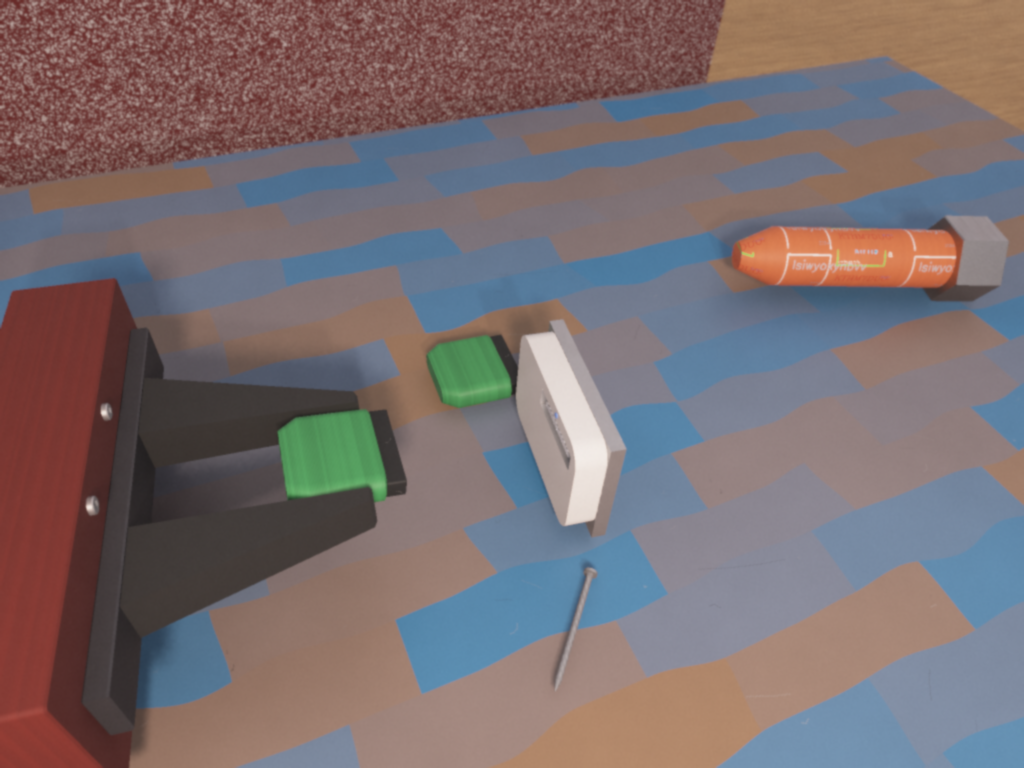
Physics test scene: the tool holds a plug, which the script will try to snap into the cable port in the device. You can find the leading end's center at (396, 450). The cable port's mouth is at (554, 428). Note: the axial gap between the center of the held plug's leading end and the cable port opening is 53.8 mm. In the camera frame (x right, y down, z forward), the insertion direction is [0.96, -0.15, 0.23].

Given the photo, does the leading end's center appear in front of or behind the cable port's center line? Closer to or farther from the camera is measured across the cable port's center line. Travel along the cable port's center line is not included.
In front

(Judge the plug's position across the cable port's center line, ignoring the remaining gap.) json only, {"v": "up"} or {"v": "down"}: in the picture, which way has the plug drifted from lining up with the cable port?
{"v": "up"}

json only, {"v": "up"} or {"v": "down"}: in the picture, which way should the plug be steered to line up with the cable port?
{"v": "down"}

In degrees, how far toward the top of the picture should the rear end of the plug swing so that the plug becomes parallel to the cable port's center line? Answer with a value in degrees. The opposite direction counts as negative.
-1

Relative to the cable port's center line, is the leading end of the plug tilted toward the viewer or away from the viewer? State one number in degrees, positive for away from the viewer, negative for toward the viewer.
+6
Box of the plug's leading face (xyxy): [385, 408, 407, 495]
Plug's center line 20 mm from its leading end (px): (331, 459)
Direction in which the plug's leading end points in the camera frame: [0.94, -0.11, 0.32]
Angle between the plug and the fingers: 8°
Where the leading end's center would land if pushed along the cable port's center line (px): (558, 423)
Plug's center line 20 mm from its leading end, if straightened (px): (331, 461)
